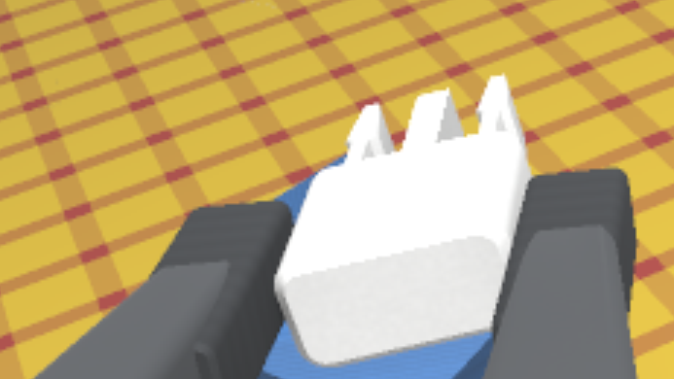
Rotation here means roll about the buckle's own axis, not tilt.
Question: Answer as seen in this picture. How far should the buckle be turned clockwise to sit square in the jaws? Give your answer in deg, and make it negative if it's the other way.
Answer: 7

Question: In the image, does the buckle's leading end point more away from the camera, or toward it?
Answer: away
